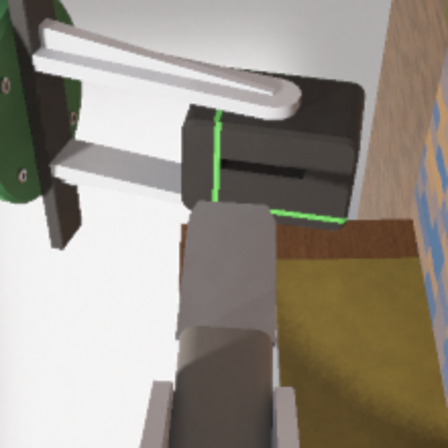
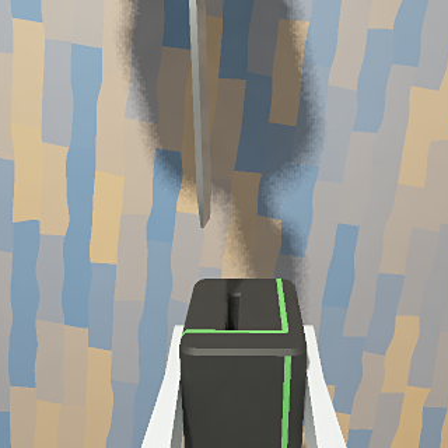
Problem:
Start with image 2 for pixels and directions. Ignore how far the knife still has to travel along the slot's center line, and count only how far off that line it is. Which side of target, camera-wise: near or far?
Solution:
Near.
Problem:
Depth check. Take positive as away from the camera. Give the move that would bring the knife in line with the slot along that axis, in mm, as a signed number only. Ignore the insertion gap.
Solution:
+5
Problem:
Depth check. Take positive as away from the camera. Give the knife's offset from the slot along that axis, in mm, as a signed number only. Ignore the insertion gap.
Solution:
-5
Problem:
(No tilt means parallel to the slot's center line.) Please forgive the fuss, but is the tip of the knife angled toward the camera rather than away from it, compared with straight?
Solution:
Yes
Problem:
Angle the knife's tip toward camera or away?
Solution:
away
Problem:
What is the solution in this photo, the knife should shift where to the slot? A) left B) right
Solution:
B
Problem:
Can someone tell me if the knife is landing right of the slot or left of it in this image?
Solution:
It's landing left of it.
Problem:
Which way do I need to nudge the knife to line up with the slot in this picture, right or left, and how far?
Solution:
Right, 7 mm
